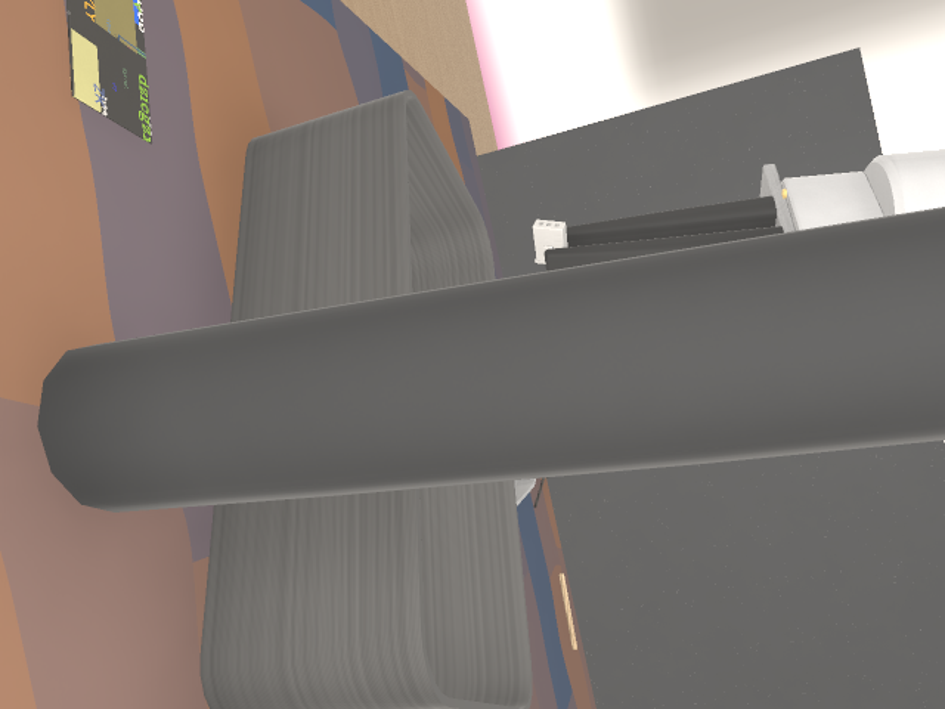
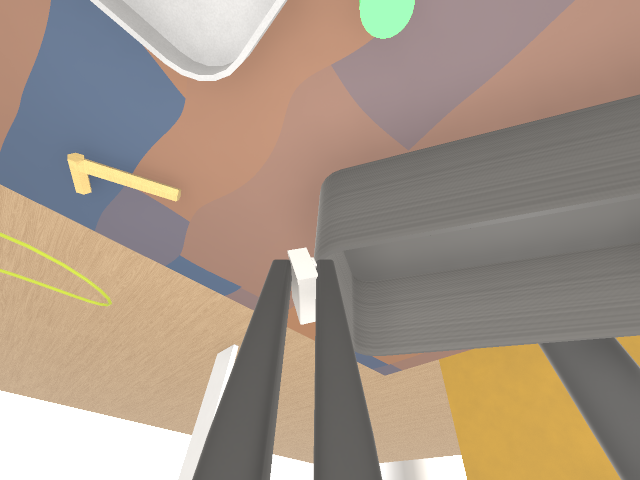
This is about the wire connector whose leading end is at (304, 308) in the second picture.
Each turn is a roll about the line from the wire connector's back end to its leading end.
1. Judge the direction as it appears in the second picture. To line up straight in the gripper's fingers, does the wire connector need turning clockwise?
Yes
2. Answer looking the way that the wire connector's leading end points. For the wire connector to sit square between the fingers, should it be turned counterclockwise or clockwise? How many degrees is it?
Clockwise, 16°
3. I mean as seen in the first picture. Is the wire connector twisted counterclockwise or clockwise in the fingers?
Clockwise
